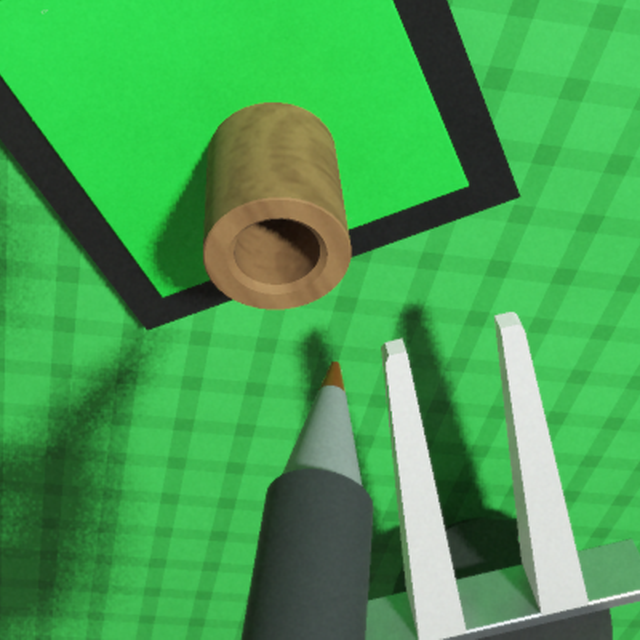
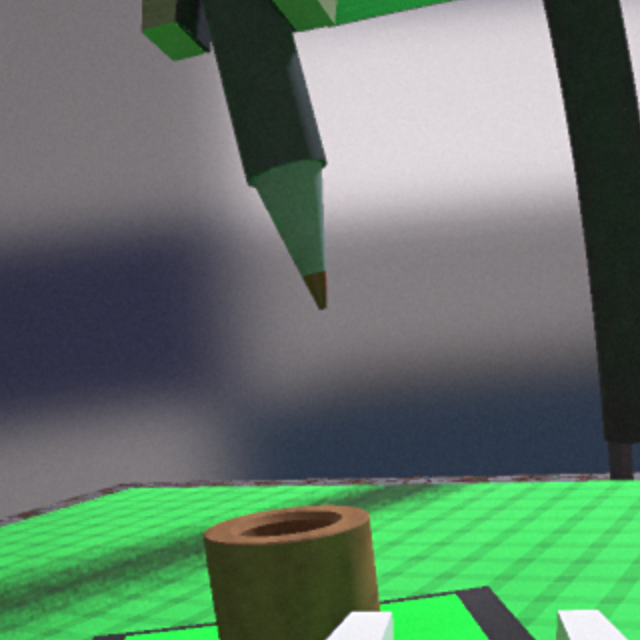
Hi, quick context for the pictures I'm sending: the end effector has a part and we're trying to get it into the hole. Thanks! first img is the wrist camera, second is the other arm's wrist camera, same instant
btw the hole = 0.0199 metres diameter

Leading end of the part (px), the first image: (335,364)
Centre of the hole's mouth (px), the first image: (277,257)
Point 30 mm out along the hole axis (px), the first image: (282,355)
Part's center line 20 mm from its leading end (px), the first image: (324,454)
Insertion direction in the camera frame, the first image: [-0.03, -0.58, 0.82]
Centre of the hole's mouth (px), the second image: (285,523)
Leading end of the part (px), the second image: (323,309)
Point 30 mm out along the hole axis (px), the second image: (268,374)
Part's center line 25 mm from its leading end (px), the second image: (292,193)
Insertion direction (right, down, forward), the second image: [0.10, 0.98, 0.15]
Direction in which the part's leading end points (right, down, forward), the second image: [0.26, 0.96, 0.09]
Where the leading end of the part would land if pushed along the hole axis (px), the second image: (345,510)
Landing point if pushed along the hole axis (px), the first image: (318,222)

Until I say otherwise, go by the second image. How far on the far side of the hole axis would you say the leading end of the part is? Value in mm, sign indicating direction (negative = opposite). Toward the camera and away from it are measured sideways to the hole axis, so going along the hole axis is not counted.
6

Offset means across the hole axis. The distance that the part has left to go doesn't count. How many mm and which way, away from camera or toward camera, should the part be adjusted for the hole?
6 mm toward the camera.

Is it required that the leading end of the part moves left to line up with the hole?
Yes

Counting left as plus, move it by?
12 mm

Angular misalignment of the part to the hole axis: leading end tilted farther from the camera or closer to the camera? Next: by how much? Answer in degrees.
4° closer

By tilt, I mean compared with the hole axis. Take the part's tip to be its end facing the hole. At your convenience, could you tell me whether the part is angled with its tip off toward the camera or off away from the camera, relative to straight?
Toward

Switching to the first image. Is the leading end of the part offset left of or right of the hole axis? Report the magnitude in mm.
10 mm right
